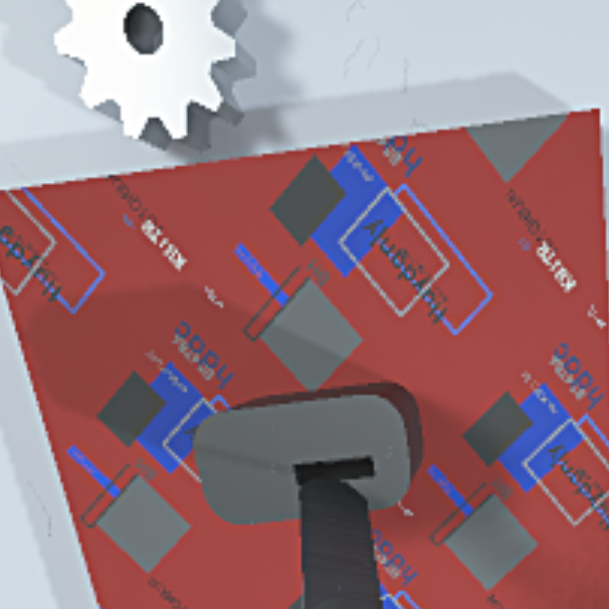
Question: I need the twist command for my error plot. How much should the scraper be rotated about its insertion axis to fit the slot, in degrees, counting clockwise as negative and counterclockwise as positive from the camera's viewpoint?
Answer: 20°
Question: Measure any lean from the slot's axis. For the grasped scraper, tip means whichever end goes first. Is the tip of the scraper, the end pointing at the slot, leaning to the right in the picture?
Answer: No
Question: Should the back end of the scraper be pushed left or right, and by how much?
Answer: Left, 9°
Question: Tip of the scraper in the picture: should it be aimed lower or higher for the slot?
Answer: lower
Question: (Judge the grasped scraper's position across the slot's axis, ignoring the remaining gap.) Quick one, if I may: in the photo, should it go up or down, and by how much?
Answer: Up, 2.3 mm
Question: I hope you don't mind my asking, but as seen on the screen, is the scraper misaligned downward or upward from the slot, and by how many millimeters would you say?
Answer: Downward, 2.3 mm
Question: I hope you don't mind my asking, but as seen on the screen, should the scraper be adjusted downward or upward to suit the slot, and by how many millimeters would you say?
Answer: Upward, 2.3 mm
